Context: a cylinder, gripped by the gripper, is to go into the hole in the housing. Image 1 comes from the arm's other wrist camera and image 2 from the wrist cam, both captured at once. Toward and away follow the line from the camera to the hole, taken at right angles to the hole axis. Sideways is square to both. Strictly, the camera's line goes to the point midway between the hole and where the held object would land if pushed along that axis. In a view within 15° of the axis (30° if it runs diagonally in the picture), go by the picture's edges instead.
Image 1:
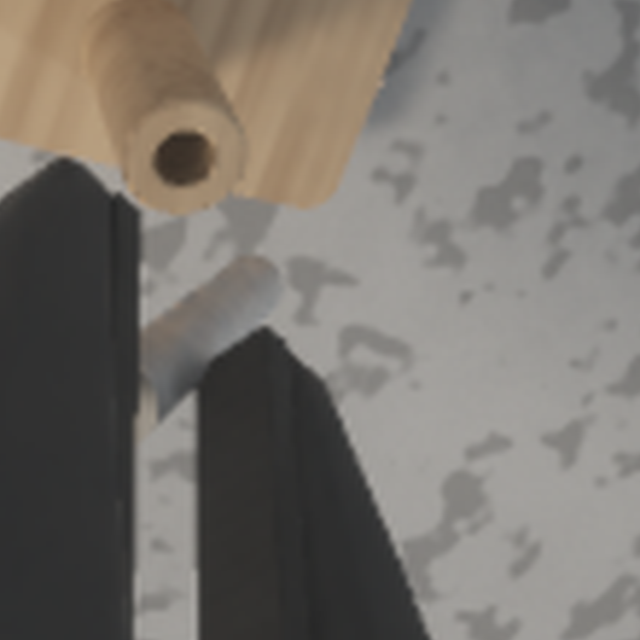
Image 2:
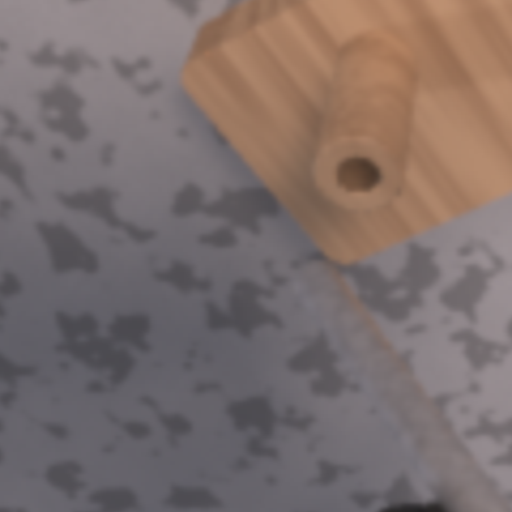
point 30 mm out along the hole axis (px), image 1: (275, 372)
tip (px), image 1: (252, 285)
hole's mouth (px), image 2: (358, 176)
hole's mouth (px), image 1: (185, 159)
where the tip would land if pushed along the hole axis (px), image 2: (334, 176)
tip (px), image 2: (314, 278)
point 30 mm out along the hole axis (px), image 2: (322, 387)

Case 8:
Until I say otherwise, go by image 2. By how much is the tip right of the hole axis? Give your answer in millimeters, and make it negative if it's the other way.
-2

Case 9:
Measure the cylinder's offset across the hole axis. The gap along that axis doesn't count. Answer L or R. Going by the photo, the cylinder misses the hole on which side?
L
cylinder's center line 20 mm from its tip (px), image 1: (200, 330)

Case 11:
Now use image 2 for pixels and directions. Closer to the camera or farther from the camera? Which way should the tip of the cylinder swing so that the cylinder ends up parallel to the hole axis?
closer

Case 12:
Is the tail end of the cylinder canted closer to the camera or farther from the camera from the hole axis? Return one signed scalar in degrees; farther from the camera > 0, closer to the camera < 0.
-8
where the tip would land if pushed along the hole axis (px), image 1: (206, 180)

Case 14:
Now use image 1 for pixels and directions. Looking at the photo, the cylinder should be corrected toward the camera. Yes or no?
Yes

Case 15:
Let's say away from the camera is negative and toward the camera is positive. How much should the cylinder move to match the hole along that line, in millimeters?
+2 mm
